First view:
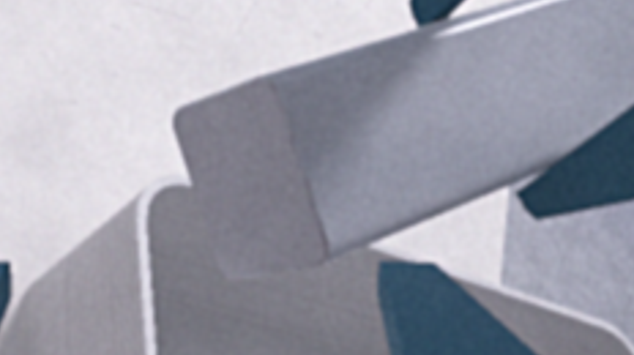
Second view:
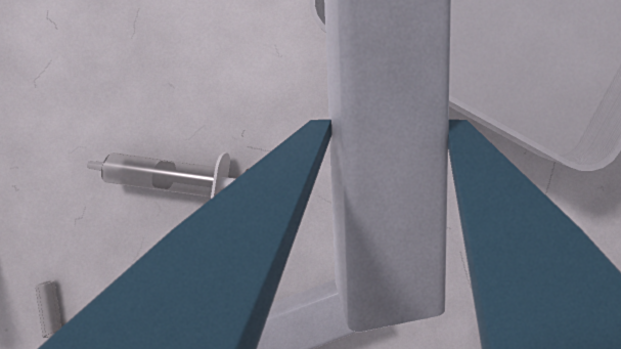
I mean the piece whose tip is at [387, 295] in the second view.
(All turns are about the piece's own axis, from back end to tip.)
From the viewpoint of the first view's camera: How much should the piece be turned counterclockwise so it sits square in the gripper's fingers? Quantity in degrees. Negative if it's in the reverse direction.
17

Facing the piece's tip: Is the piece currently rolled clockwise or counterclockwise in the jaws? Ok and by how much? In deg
clockwise, 17 degrees

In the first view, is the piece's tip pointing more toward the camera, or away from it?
toward

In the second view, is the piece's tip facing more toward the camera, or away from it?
away

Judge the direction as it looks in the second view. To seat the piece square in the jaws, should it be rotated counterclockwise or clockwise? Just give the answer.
clockwise
